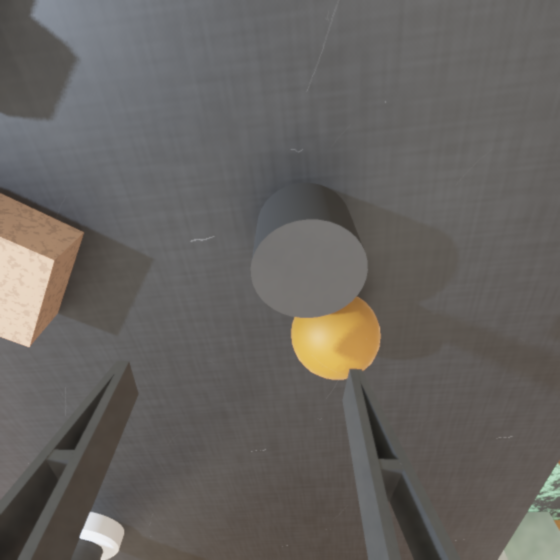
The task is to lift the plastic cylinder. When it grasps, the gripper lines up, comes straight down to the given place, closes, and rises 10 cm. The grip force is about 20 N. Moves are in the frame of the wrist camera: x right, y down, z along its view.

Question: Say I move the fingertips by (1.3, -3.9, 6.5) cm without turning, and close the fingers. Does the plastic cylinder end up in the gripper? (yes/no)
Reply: no
